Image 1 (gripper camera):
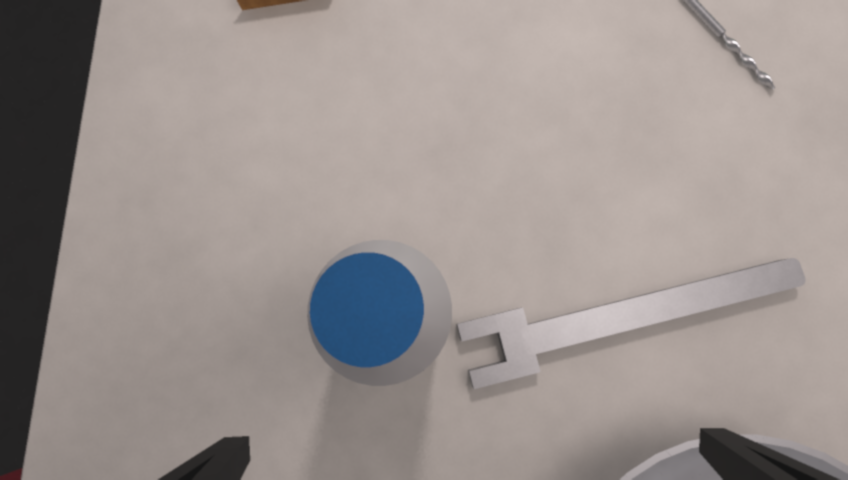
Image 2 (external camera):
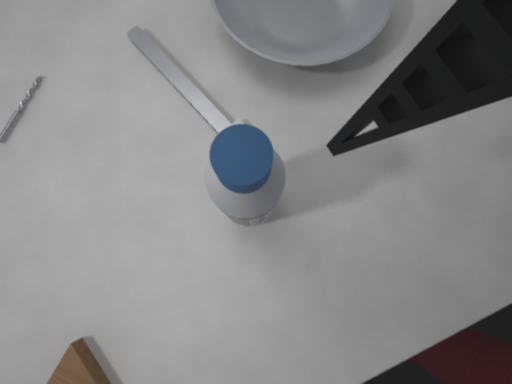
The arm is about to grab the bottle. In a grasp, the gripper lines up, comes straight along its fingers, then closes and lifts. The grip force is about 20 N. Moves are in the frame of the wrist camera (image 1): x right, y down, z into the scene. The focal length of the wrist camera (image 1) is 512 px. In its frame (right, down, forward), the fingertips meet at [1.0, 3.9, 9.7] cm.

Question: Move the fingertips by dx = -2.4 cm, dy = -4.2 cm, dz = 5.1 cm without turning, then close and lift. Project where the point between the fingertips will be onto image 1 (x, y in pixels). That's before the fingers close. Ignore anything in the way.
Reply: [374, 228]

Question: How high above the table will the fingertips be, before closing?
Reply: 11.4 cm

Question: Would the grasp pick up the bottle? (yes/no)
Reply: no
